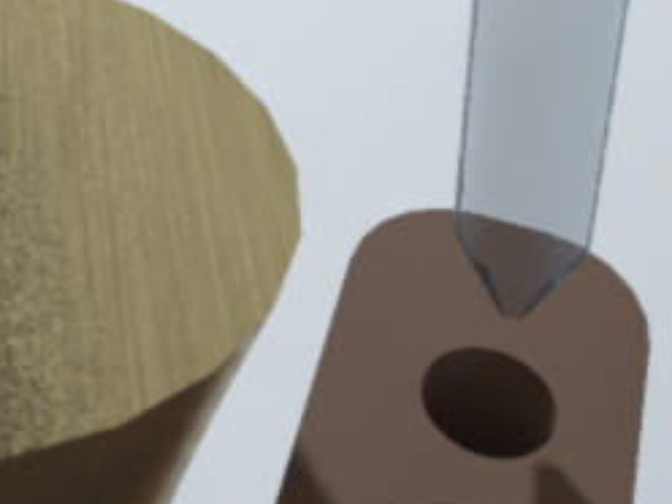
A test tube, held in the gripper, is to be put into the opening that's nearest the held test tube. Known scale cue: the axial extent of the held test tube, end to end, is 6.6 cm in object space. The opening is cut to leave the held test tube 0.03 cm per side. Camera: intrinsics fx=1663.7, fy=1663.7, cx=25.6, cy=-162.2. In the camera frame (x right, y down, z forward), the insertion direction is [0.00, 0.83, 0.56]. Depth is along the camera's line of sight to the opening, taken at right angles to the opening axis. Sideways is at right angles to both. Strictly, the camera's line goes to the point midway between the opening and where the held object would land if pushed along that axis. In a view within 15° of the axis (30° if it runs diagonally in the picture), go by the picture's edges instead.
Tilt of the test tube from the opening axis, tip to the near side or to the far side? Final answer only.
far side

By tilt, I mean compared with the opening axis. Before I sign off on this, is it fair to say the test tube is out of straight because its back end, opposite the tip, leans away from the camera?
No

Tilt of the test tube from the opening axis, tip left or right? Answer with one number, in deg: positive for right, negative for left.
4

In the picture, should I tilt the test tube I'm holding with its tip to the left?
Yes

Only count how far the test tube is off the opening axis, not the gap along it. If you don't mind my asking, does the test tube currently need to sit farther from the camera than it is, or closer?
closer

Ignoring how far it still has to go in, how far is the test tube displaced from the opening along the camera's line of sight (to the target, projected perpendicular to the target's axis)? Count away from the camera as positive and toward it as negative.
+3.8 mm
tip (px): (512, 306)
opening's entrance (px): (488, 401)
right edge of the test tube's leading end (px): (528, 310)
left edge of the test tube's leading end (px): (496, 302)
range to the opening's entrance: 15.7 cm
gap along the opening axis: 8.2 mm
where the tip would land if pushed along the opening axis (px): (497, 368)
